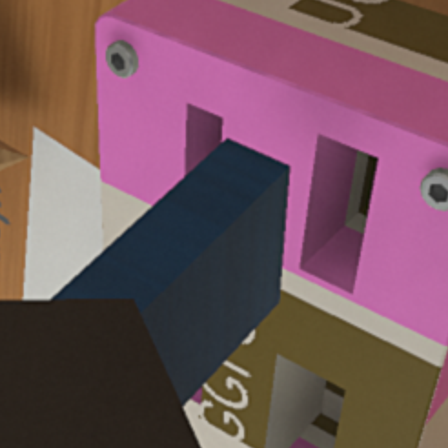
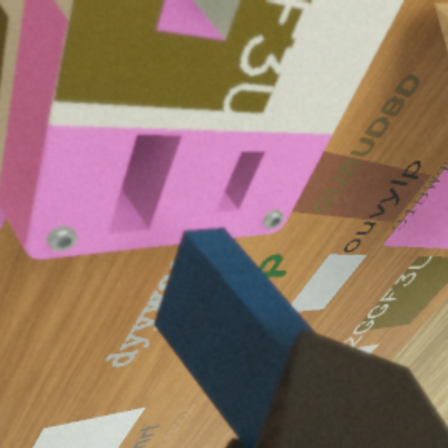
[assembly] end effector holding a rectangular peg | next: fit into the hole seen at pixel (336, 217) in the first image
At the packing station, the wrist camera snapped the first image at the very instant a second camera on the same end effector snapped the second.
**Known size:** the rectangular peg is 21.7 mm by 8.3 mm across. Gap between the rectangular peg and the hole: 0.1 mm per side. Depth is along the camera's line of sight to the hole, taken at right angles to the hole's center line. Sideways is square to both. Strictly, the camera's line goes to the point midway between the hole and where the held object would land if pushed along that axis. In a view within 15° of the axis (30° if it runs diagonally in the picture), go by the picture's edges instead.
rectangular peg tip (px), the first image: (254, 224)
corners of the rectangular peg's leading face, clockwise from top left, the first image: (227, 137), (290, 165), (279, 302), (224, 273)
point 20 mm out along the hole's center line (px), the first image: (247, 300)
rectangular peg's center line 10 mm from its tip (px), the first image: (204, 275)
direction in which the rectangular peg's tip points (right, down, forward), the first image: [0.62, -0.63, 0.47]
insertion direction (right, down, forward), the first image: [0.63, -0.56, 0.55]
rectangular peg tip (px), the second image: (187, 277)
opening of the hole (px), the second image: (143, 186)
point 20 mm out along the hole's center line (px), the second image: (200, 267)
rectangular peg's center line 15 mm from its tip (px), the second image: (233, 333)
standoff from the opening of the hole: 15.7 mm
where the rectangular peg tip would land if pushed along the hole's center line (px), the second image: (146, 216)
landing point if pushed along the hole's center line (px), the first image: (325, 162)
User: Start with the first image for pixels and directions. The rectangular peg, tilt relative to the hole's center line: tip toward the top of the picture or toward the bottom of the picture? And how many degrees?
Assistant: 3° up
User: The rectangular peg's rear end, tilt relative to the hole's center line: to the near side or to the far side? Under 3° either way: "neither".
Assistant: far side
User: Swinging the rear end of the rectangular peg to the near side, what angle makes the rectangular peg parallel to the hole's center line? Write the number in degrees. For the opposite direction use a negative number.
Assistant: 5
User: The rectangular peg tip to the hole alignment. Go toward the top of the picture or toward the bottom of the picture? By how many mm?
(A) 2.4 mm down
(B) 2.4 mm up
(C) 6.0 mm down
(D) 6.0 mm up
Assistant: C
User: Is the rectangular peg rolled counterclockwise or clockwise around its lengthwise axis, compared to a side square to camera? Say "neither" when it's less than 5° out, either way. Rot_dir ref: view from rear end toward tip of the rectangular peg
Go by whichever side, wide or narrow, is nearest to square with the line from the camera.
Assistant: counterclockwise
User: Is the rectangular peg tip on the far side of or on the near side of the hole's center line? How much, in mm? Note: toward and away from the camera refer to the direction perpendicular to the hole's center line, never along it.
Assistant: 4.9 mm to the near side
